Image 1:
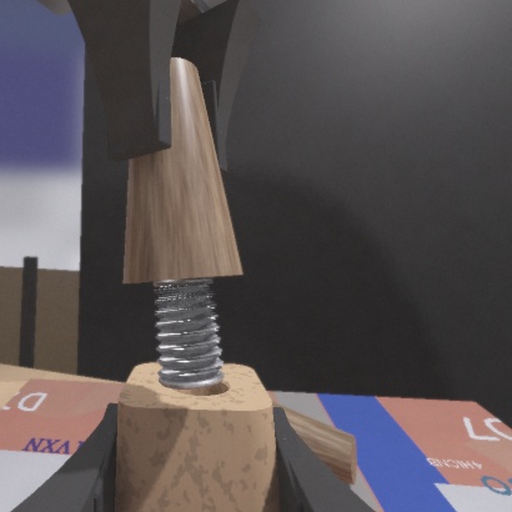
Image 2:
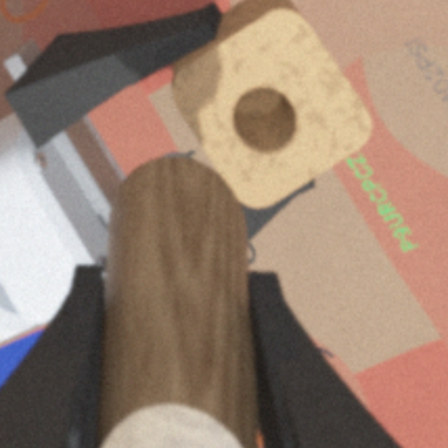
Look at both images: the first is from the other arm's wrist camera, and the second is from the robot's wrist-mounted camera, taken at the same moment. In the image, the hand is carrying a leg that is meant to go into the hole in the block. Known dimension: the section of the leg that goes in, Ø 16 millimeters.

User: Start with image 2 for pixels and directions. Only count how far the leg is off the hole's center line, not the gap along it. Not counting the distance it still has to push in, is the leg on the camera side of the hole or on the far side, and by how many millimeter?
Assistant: On the far side, 9.7 mm.
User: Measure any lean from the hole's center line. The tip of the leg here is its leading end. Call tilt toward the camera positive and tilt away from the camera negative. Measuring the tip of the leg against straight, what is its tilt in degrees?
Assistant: -5°
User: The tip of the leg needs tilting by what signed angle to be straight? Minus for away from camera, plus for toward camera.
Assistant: +5°
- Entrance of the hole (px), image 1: (199, 385)
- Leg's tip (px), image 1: (191, 380)
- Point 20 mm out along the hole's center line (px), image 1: (197, 312)
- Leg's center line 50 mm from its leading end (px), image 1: (174, 175)
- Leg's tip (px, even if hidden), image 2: (177, 183)
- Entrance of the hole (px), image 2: (264, 119)
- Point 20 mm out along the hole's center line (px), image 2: (277, 157)
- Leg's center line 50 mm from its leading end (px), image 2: (176, 315)
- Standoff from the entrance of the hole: 8.5 mm
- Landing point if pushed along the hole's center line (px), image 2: (176, 166)
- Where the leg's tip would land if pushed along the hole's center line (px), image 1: (192, 423)
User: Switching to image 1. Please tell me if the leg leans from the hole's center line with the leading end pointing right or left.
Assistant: Right
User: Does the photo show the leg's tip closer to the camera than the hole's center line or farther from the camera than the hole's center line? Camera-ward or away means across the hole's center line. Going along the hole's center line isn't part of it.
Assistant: Closer
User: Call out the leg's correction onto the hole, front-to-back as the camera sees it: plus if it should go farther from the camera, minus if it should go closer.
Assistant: +27.0 mm
